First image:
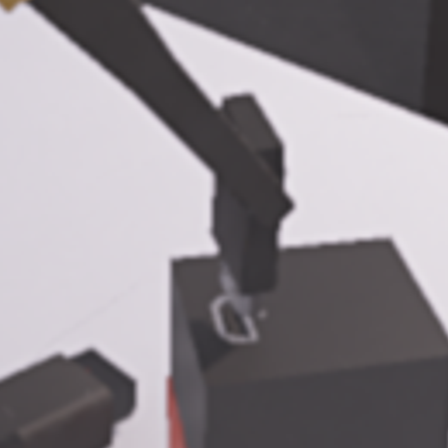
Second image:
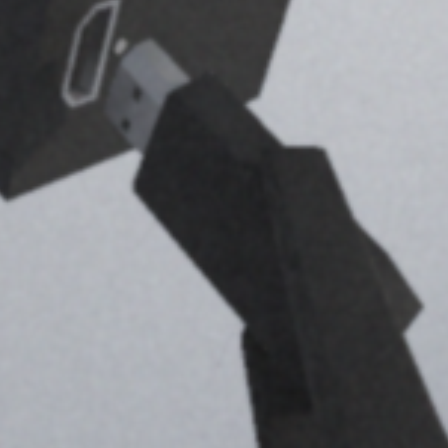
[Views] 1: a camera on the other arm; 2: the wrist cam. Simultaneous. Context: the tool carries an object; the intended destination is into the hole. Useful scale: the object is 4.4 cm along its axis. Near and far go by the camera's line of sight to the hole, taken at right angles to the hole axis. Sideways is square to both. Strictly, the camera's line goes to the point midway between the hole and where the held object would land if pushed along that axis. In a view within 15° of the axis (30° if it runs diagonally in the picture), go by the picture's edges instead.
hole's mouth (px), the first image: (232, 318)
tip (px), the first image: (239, 295)
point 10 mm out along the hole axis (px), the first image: (233, 276)
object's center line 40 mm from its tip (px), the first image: (251, 137)
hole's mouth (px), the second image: (88, 55)
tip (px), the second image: (123, 79)
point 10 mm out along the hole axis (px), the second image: (141, 98)
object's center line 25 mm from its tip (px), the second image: (256, 228)
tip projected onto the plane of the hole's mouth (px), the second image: (94, 55)
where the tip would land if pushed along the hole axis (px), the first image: (238, 318)
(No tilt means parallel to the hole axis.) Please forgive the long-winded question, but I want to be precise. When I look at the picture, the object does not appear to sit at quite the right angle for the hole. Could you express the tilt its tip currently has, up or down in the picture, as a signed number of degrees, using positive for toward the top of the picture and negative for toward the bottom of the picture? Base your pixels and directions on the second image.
+8°
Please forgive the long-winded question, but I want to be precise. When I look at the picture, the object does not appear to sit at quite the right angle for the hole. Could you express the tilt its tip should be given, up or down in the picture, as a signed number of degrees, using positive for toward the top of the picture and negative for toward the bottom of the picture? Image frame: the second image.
-8°
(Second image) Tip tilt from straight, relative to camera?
7° toward the camera.
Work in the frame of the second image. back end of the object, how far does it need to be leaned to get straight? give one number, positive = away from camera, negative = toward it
-7°
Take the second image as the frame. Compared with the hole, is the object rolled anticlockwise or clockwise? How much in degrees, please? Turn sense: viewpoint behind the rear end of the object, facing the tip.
anticlockwise, 9 degrees
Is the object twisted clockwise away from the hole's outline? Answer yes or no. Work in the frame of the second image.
No
